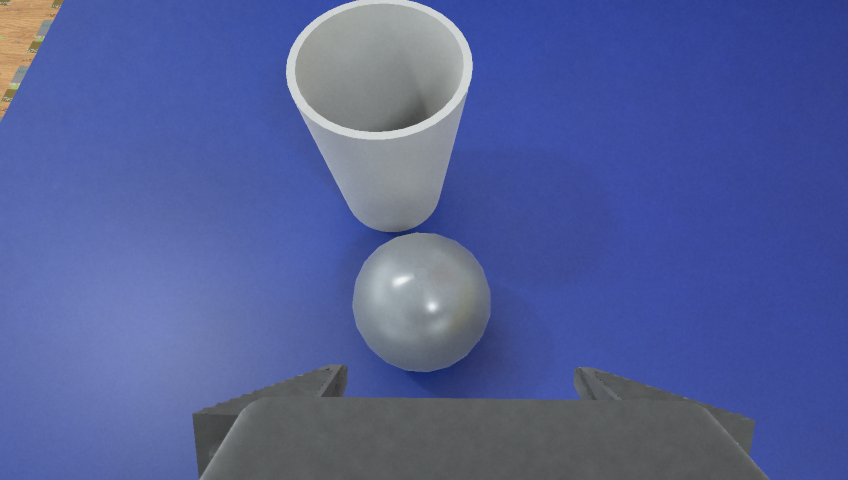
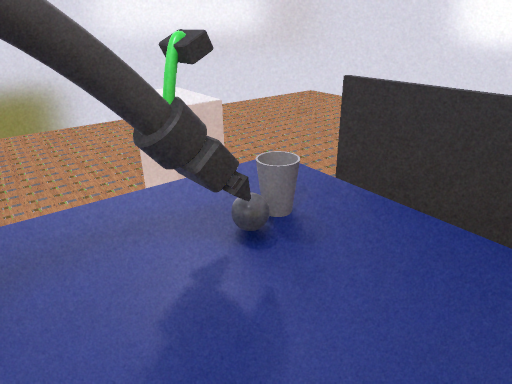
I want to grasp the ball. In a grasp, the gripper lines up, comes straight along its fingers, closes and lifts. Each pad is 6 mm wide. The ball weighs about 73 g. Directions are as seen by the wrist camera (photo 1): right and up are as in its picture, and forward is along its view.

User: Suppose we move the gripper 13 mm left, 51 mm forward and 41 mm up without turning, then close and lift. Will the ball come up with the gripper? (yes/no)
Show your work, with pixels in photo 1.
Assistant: Open fingertips: (333, 245) and (510, 246)
Their height above the table: 59 mm
Way in: clear.
The fingers overlap it by 4 mm from their tips.
They meet a corner or a slope.
That's too steep for friction to hold.
Answer: no

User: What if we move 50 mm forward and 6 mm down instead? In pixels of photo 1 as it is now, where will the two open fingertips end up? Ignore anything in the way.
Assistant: (364, 359) and (541, 361)

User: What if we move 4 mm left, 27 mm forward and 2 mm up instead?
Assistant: (346, 350) and (543, 352)
